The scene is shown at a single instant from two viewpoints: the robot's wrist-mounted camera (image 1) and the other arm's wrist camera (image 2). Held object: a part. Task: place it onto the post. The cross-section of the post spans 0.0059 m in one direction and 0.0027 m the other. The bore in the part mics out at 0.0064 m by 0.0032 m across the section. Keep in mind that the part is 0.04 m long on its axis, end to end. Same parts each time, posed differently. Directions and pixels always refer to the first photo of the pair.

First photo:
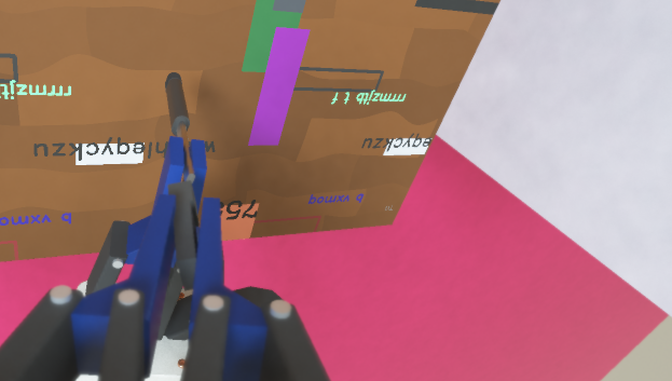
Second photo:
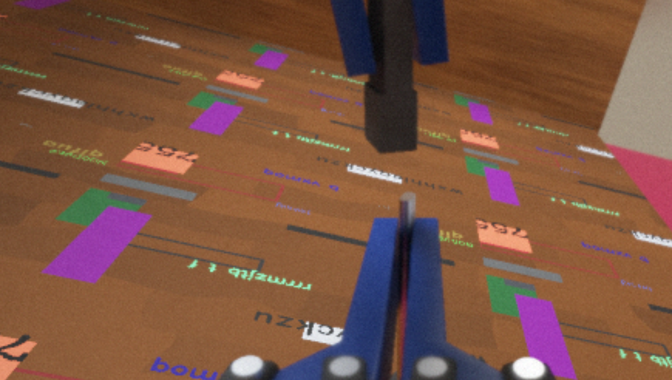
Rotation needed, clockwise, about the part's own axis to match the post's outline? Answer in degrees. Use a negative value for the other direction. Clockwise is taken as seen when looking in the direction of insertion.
32
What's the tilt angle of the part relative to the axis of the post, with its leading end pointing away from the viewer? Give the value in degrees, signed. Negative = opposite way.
-2
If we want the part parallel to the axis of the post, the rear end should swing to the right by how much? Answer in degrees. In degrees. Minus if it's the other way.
2
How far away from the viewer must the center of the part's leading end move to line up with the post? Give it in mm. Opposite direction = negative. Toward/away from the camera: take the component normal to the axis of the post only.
1.2
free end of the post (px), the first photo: (189, 180)
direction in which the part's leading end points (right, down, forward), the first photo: [-0.11, -0.62, 0.78]
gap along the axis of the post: 11.2 mm

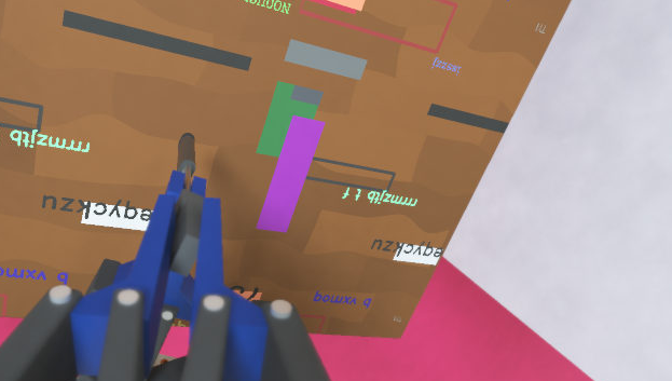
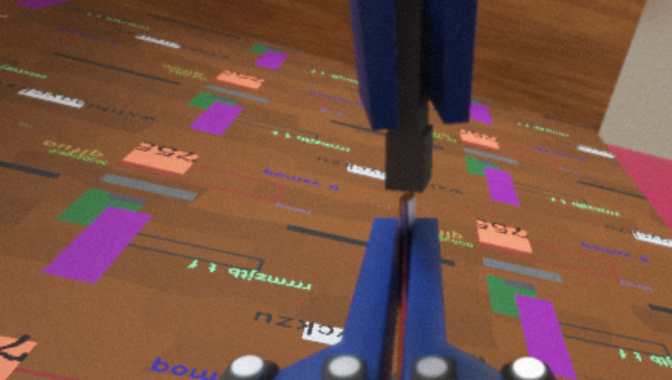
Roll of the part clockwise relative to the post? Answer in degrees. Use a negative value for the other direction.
-3
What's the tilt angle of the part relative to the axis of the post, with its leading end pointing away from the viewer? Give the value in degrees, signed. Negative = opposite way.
0
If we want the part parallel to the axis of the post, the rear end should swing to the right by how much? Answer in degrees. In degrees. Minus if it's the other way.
0
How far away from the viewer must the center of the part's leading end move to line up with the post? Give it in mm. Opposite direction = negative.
1.3
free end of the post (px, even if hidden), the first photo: (185, 207)
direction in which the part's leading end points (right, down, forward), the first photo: [-0.06, -0.38, 0.92]
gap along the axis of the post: 2.5 mm

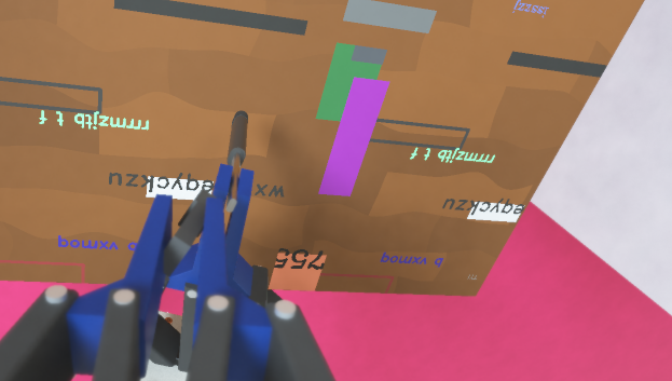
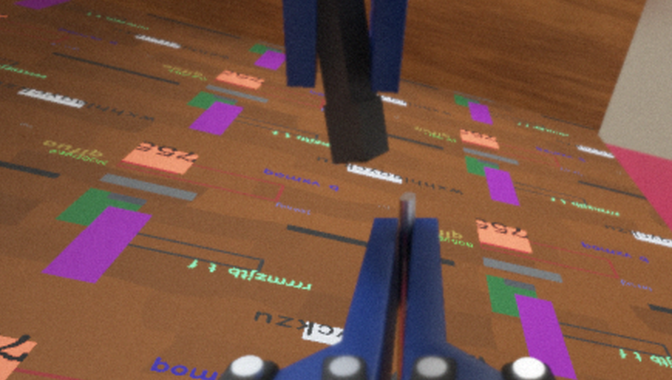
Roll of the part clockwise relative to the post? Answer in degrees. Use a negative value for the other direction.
9
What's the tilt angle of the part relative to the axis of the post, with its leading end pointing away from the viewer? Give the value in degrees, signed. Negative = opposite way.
5
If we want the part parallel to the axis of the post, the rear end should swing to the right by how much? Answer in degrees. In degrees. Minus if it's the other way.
8
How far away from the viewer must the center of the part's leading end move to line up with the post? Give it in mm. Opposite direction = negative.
2.0
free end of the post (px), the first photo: (231, 205)
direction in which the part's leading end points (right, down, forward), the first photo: [0.20, -0.38, 0.90]
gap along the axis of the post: 7.8 mm
